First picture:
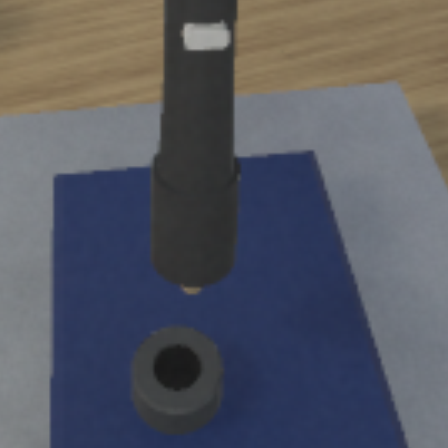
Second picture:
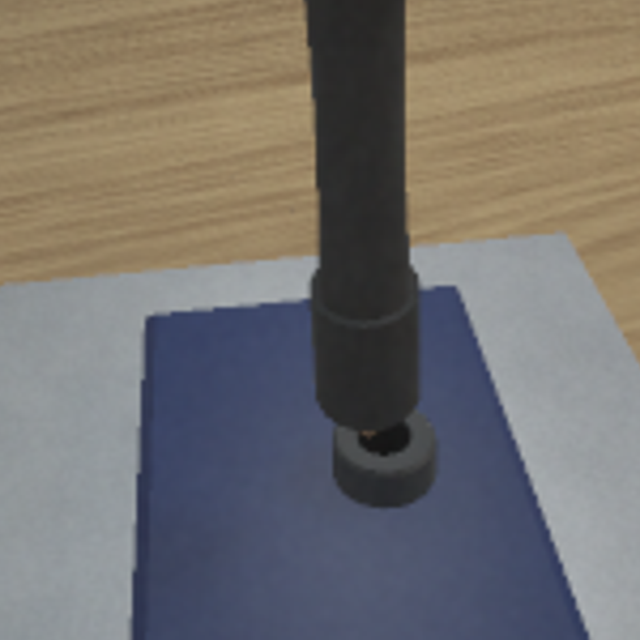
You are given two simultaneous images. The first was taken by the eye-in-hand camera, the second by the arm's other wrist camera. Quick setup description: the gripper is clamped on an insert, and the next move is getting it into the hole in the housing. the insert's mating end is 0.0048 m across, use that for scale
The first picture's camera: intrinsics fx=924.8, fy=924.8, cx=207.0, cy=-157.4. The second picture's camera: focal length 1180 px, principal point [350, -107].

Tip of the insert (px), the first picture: [191, 288]
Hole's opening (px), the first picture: [177, 366]
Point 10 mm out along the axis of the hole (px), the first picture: [177, 309]
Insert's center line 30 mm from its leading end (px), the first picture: [198, 71]
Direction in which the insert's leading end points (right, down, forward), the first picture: [-0.03, 0.94, 0.34]
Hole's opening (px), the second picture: [384, 434]
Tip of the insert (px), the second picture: [369, 427]
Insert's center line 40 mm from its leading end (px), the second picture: [357, 75]
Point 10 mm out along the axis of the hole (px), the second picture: [383, 351]
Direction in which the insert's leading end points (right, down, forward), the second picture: [0.03, 0.91, 0.41]
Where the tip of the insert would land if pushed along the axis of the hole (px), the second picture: [369, 477]
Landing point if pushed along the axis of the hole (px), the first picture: [191, 320]
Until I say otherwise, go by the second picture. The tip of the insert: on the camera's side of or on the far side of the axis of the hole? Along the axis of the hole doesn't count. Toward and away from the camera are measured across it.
Camera's side
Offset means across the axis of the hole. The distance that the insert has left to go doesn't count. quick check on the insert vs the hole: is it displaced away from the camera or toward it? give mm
toward the camera, 5.8 mm
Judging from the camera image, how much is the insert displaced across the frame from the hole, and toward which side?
1.5 mm toward the left
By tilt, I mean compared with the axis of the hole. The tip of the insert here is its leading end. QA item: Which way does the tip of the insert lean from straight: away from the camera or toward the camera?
The tip leans 8° away from the camera.
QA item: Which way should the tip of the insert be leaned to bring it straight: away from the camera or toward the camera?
The tip should be leaned 8° toward the camera.
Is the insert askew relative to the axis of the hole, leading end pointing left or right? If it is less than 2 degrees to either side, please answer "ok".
ok
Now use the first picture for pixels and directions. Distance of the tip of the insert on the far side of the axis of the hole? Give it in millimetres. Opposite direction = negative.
5.8
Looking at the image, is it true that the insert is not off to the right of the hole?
No
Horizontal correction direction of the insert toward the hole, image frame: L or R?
L
